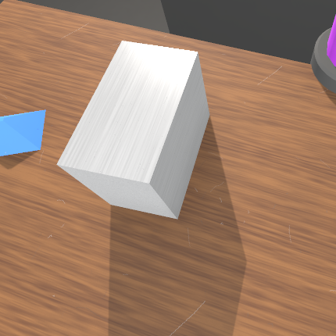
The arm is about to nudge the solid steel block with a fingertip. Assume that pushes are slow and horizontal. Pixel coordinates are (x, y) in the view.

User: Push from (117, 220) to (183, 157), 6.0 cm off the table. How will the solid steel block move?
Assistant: It slides, and turns counterclockwise by about 25° (seen from above).
